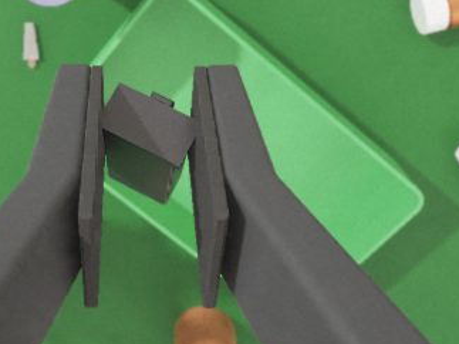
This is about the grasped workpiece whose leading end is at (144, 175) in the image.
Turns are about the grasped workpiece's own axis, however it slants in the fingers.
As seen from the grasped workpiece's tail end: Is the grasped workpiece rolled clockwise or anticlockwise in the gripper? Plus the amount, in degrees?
clockwise, 28°
